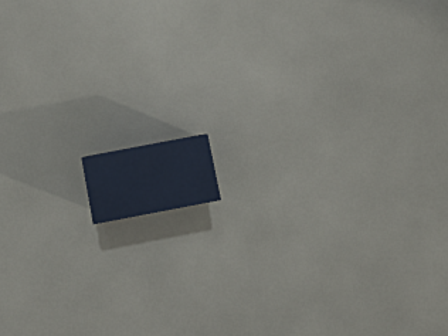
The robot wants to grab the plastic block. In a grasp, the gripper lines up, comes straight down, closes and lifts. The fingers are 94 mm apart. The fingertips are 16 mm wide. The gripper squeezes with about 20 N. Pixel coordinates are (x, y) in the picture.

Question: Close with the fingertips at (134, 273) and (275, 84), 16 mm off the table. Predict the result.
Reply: It slips out as the fingers close.
